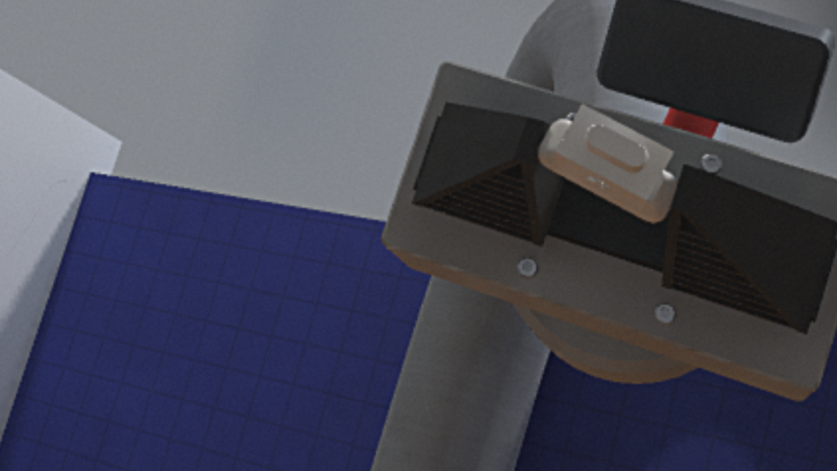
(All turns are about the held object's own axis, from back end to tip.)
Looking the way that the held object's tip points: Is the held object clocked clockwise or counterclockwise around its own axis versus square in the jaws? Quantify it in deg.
counterclockwise, 10°
